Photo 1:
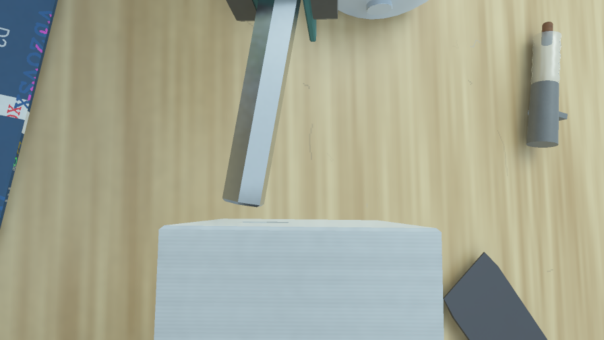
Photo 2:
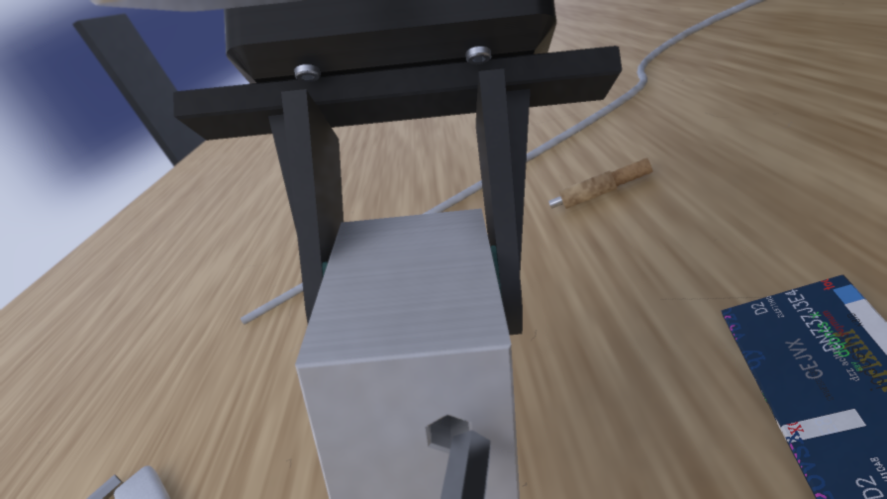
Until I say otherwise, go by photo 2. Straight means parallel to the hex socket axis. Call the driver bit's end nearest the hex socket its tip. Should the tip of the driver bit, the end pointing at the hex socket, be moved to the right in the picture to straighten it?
No
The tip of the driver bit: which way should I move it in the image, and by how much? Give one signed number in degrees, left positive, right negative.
10°
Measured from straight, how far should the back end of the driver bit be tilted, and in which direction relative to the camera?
4°, away from the camera
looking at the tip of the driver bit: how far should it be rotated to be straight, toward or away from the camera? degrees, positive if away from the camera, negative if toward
-4°
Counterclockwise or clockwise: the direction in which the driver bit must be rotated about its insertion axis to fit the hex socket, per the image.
counterclockwise
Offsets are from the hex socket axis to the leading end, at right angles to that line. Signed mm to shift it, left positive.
3.1 mm
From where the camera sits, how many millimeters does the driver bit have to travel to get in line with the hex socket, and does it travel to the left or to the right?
3.1 mm, to the left
